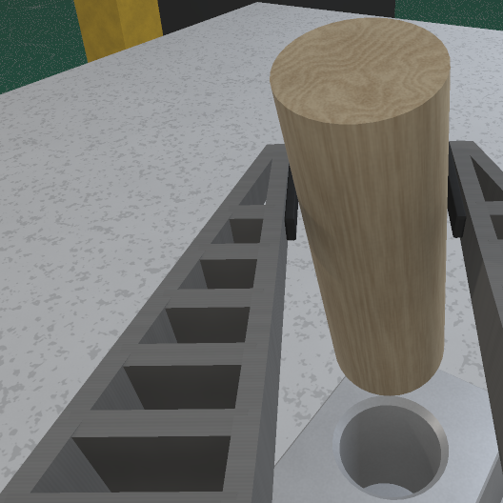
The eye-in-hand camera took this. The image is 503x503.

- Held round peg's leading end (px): (388, 342)
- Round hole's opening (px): (390, 443)
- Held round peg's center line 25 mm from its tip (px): (382, 288)
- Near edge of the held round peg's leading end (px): (387, 395)
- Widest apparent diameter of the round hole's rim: 103 px
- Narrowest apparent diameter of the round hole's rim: 90 px
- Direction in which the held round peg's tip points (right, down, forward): [0.12, 0.72, 0.69]
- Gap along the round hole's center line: 36.8 mm
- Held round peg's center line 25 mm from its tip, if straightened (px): (390, 266)
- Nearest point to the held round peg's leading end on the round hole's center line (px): (393, 350)
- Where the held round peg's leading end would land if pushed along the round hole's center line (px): (385, 434)
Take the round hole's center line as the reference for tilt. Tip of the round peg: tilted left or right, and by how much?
Right by 4°
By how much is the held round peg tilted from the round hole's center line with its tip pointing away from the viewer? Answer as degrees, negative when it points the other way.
16
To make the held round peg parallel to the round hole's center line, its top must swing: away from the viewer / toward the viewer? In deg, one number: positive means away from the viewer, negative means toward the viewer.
16
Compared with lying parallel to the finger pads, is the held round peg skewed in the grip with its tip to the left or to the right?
Right
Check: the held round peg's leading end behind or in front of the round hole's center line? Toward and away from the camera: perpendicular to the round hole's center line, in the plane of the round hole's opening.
Behind
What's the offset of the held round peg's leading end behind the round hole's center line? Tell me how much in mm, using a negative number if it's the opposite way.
2.7
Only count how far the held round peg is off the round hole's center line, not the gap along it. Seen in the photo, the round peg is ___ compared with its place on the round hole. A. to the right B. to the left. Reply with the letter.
B
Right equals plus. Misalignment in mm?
-1.4 mm
